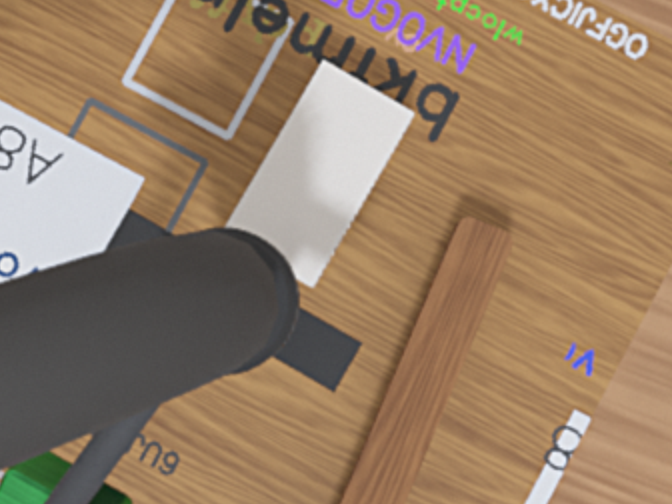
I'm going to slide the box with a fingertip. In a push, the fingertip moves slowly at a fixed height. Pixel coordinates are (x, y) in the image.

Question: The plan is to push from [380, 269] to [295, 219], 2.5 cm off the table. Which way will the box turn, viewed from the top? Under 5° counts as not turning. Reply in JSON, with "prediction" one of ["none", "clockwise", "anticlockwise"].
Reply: {"prediction": "clockwise"}
